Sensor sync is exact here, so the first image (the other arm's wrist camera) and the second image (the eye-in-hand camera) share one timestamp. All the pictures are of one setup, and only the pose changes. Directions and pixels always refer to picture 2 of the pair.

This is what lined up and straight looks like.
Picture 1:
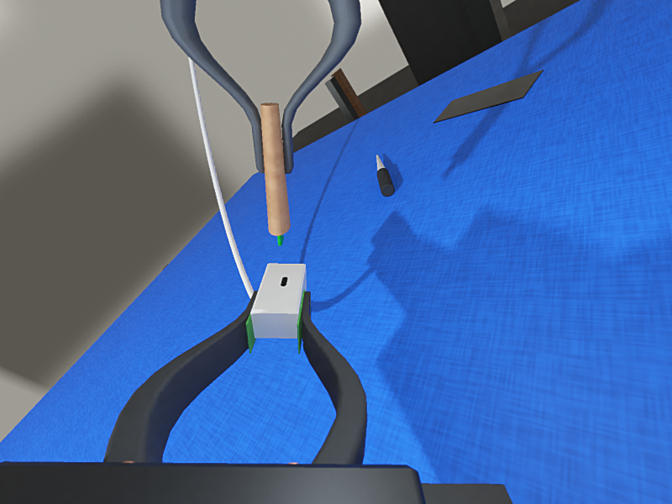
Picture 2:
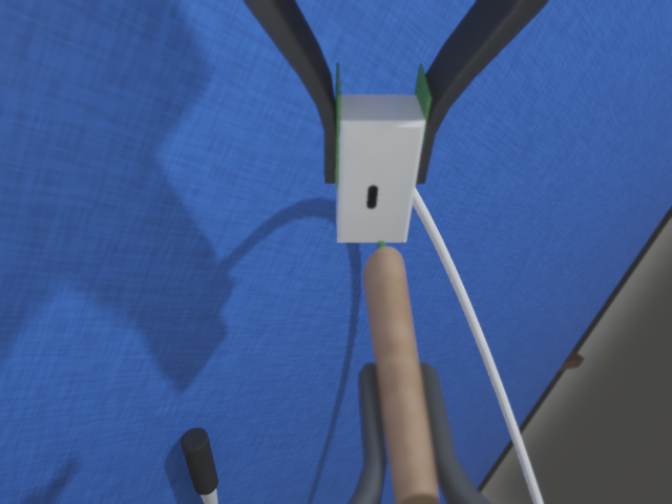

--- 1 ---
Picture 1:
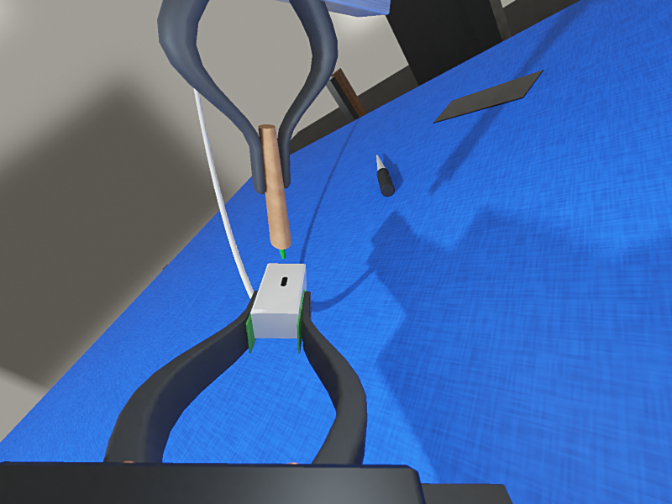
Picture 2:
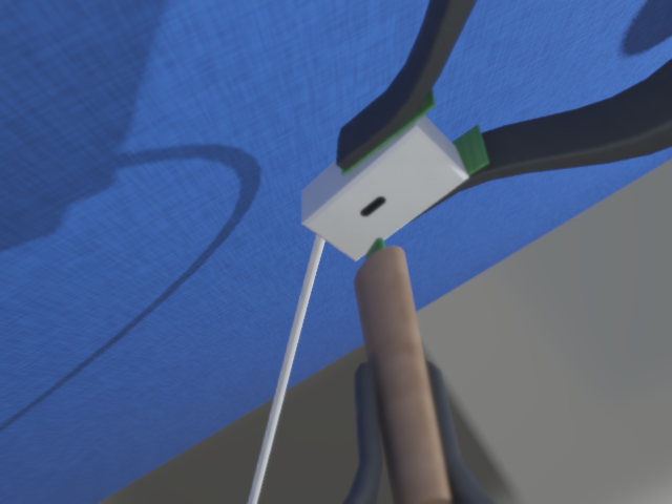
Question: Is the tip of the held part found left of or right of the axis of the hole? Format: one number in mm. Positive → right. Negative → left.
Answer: -1.2
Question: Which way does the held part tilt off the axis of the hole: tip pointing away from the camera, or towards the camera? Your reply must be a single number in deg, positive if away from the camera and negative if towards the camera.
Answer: -1.7
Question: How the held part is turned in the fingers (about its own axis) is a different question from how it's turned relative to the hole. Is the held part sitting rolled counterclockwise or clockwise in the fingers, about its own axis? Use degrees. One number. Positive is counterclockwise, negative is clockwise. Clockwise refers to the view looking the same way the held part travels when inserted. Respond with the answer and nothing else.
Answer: -23.7
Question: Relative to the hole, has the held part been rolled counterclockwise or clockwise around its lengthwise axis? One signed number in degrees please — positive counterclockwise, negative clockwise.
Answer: 19.6
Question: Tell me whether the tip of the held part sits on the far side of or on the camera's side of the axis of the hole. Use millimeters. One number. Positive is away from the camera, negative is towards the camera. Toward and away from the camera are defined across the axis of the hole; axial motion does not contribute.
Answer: 0.9

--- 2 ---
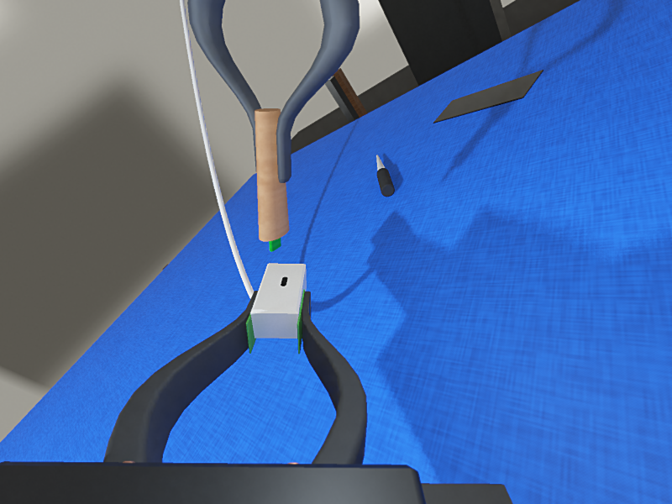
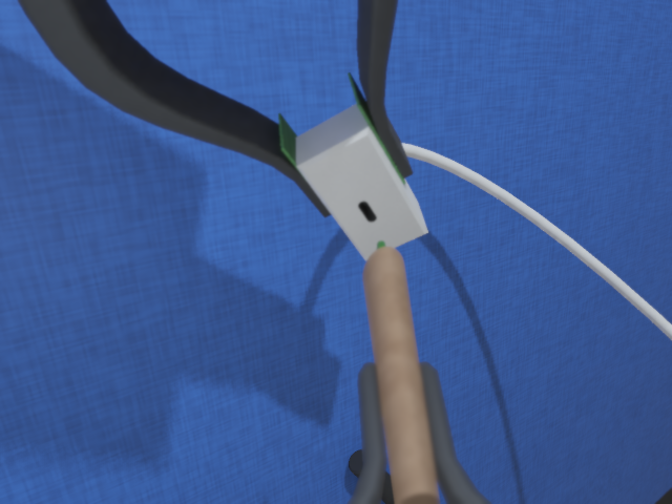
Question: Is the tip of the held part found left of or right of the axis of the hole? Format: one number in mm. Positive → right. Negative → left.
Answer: 1.1
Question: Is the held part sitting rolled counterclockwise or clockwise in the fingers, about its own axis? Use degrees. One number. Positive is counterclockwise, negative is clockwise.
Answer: 0.0
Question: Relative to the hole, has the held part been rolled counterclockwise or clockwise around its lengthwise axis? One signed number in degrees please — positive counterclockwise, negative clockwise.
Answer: -30.5
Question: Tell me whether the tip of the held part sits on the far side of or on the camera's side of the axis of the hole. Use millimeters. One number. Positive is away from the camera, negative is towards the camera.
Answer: -3.6

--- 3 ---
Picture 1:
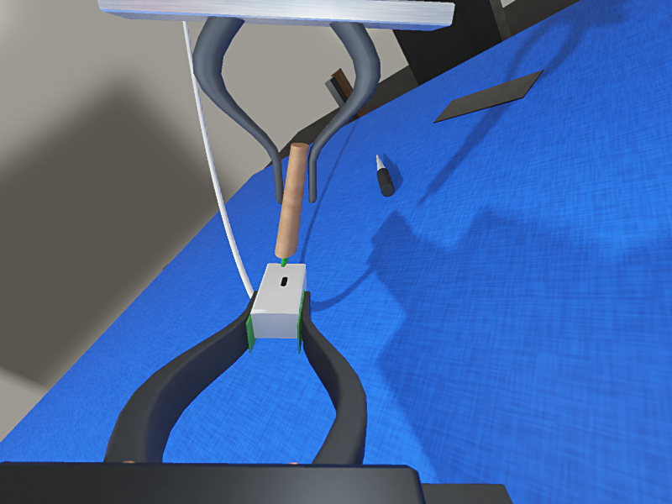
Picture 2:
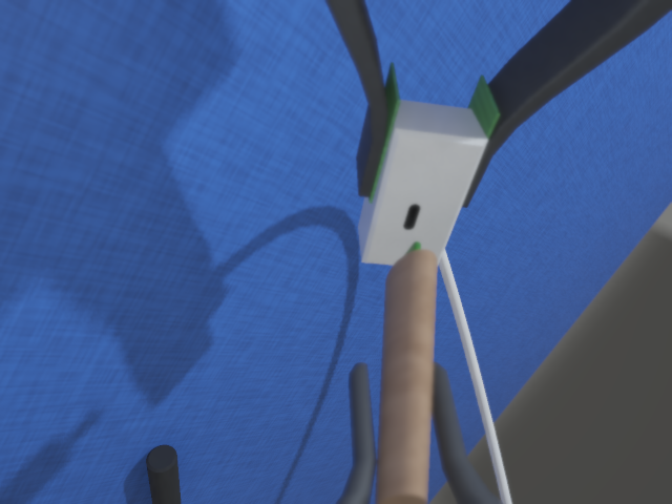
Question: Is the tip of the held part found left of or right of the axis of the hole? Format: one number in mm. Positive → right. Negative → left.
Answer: -1.8
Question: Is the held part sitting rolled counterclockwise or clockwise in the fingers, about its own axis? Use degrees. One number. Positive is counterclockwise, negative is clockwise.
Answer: -21.4
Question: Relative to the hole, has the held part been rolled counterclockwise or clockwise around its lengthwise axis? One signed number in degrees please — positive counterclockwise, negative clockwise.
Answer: -14.3
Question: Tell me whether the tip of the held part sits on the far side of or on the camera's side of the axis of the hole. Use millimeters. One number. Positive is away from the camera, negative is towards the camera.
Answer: 3.8

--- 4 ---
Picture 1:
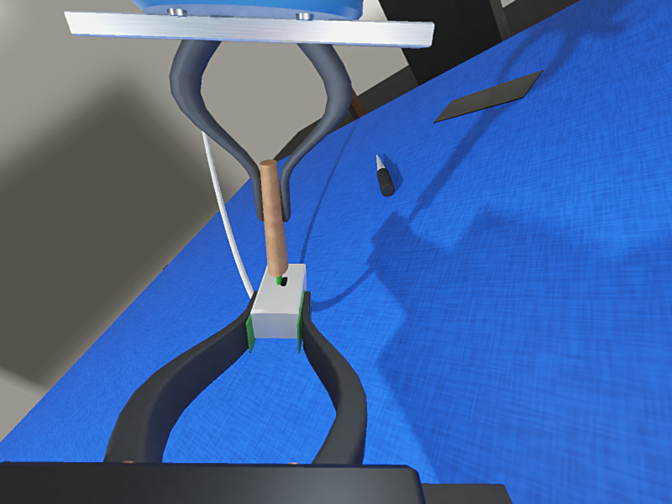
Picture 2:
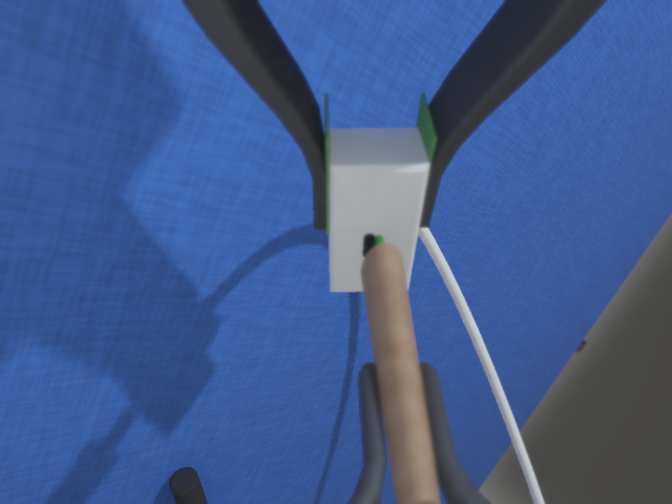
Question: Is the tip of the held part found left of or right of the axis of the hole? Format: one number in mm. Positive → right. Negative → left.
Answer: 2.2
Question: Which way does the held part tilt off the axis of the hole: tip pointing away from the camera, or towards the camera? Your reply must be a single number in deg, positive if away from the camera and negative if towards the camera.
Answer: -2.3
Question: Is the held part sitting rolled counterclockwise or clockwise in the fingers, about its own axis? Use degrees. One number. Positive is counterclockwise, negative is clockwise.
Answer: 0.0
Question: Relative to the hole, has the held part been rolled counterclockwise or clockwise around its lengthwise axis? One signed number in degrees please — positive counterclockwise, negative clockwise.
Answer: -0.8
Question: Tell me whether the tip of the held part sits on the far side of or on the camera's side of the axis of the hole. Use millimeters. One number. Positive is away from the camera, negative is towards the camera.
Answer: -0.8
